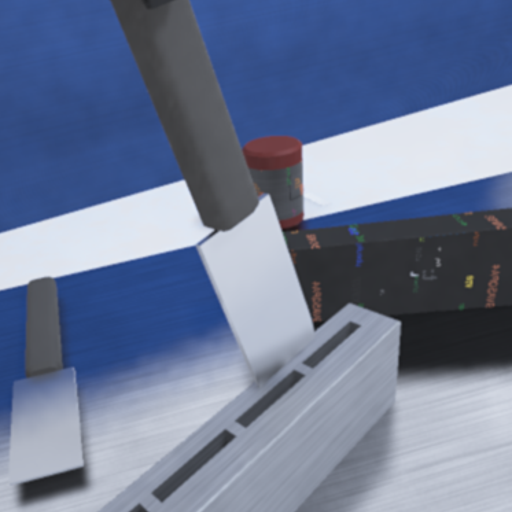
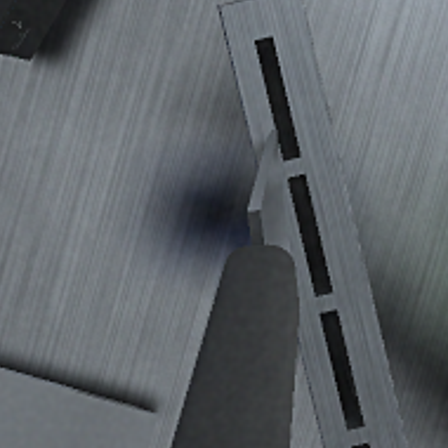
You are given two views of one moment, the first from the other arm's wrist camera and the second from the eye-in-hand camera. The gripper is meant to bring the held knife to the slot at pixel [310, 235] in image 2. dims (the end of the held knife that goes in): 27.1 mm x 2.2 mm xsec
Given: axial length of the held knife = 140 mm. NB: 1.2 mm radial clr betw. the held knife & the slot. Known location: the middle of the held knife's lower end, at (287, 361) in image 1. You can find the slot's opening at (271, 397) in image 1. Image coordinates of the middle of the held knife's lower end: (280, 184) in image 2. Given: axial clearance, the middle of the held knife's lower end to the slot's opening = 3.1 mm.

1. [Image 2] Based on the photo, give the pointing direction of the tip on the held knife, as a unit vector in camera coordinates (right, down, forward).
[0.08, -0.27, 0.96]

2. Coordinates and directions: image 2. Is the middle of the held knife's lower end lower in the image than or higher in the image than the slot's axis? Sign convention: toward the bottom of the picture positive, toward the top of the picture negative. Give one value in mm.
-12.5

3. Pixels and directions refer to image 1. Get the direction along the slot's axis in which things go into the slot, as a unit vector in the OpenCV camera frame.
[0.15, 0.88, 0.45]

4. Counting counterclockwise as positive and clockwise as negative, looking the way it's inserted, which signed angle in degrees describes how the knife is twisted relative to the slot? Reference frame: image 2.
-7°

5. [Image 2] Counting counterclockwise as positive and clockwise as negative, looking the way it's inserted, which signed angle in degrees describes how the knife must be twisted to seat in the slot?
7°

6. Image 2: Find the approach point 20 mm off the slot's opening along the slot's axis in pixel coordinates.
(316, 249)

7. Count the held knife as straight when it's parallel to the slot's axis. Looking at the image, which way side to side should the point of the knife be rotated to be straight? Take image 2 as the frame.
Left

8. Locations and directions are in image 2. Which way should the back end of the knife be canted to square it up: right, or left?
It should be canted right.

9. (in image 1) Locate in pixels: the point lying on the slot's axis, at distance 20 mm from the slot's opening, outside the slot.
(267, 345)

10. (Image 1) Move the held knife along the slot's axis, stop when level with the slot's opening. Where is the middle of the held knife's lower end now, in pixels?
(287, 368)

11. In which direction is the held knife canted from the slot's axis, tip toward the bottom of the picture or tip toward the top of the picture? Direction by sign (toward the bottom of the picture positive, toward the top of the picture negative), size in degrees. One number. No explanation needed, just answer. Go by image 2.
-13

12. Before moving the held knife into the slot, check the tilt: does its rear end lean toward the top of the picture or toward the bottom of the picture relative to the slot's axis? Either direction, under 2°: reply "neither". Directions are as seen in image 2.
Down

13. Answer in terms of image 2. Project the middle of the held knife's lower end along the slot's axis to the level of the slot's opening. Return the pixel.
(280, 183)

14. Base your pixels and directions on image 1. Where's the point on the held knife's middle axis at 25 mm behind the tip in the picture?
(265, 302)

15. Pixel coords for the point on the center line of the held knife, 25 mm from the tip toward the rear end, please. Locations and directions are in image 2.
(274, 221)

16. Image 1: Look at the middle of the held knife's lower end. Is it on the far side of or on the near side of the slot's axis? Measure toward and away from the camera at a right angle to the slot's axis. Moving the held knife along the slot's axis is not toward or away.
Far side

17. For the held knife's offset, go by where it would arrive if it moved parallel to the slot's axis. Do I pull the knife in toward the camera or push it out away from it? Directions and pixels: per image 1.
Pull it in toward the camera, 13.3 mm.
